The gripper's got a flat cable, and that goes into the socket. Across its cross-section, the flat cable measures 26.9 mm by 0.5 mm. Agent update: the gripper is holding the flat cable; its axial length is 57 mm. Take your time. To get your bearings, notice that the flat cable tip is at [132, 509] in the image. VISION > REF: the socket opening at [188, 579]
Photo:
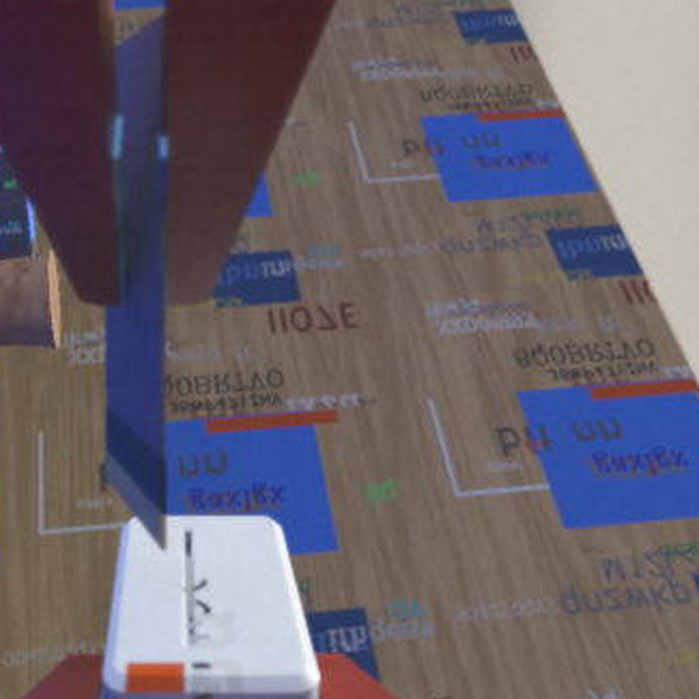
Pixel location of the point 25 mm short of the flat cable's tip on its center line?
[131, 306]
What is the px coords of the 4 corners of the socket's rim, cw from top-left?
[184, 530], [190, 530], [194, 642], [186, 642]
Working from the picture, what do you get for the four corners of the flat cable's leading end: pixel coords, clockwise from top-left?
[106, 478], [110, 478], [164, 547], [160, 548]
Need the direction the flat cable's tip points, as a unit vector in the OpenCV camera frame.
[0.00, 1.00, 0.06]
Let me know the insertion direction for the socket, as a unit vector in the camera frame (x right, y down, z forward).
[0.00, 0.99, 0.16]
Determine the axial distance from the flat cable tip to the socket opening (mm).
10 mm
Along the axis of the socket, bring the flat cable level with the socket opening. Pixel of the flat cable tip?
[132, 585]
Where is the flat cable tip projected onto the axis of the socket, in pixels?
[188, 504]
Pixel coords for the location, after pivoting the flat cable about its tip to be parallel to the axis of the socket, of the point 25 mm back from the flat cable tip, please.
[130, 309]
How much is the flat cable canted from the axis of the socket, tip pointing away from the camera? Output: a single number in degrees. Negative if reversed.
-6
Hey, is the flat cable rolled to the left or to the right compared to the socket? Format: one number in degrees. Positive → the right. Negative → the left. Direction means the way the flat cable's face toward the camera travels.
18
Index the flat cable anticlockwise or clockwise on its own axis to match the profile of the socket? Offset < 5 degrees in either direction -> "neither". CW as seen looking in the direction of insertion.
clockwise
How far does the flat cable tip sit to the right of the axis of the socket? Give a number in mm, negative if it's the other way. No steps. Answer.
-7
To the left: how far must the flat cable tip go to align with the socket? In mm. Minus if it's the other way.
-7
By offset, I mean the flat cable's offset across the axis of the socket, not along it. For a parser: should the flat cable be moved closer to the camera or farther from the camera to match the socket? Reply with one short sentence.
It should be moved farther from the camera.
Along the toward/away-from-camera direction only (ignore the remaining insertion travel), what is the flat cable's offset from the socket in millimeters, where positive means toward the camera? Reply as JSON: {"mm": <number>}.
{"mm": 1}
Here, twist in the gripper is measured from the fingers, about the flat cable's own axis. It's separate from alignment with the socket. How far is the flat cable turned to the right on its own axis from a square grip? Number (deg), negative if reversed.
18
